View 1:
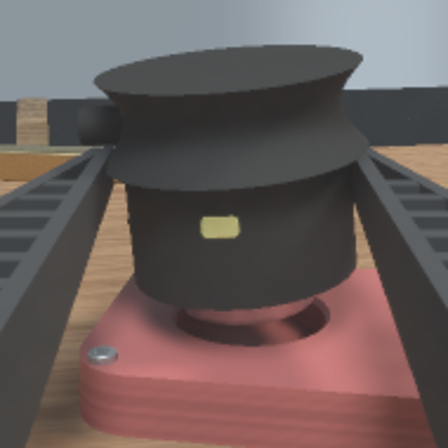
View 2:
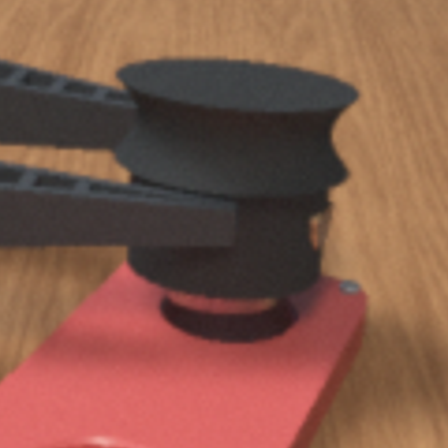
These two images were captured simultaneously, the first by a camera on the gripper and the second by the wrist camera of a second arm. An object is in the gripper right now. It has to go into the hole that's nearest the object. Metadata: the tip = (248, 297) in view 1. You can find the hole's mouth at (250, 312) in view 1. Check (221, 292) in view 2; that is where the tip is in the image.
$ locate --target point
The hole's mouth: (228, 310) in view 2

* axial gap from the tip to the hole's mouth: 4 mm
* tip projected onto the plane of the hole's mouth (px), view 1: (248, 316)
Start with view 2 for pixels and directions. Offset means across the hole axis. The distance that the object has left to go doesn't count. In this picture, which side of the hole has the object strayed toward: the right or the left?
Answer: It has strayed toward the left.
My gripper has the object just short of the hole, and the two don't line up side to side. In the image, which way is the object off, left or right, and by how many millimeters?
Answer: Left, 2 mm
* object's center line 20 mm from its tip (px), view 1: (239, 197)
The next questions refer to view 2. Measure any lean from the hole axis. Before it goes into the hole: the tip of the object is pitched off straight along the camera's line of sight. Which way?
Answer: Toward the lens
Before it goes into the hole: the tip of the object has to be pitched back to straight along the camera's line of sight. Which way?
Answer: Away from the lens
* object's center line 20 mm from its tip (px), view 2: (228, 203)
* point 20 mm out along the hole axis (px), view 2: (235, 225)
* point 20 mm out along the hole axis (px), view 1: (251, 213)
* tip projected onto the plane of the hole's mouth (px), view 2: (220, 308)
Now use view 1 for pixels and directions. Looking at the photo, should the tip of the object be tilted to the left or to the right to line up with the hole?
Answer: To the left.
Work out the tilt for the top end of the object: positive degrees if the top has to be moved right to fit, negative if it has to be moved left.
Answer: +5°
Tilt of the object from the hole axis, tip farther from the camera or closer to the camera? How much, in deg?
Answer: 0°
